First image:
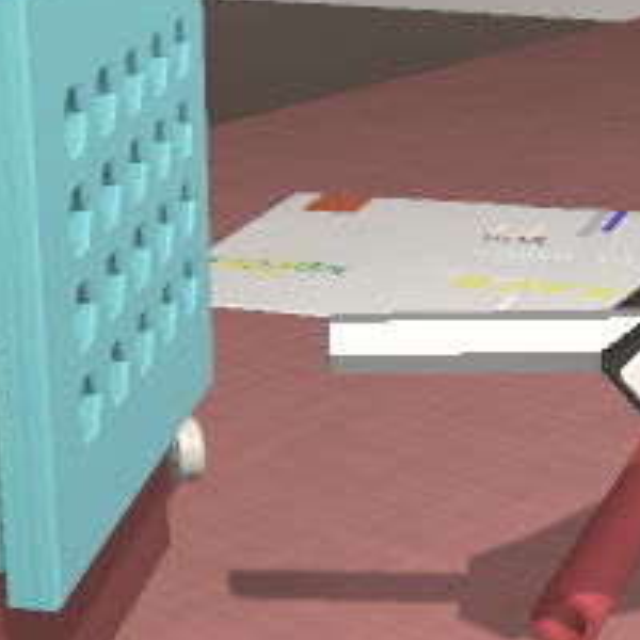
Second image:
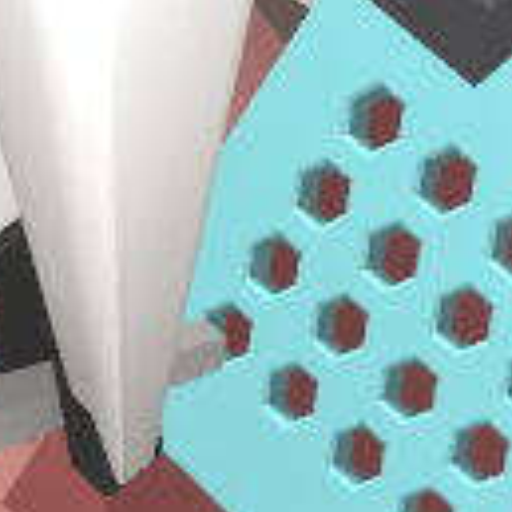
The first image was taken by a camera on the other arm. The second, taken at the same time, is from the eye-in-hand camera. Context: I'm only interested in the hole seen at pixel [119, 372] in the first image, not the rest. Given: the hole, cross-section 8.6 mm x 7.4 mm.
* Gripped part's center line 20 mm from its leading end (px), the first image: (496, 342)
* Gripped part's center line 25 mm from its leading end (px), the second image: (120, 373)
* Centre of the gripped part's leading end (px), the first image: (327, 344)
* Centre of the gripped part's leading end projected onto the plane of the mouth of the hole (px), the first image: (109, 335)

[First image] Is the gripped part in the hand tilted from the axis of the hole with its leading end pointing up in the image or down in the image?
Down
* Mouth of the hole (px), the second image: (290, 394)

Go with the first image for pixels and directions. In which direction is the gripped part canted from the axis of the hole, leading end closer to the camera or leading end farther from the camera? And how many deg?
8° closer

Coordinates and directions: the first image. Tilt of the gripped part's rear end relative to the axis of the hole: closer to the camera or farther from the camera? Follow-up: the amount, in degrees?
8° farther
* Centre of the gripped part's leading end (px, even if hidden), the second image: (201, 347)
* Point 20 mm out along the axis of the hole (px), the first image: (270, 379)
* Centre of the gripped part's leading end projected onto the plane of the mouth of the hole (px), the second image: (296, 342)

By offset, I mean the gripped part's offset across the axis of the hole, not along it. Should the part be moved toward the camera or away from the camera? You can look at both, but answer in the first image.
away from the camera
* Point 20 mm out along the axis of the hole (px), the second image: (224, 402)

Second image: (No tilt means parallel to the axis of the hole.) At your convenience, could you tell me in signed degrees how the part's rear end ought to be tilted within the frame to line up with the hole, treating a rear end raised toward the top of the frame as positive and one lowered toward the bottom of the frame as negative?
+6°

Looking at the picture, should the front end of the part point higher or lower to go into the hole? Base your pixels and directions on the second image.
lower
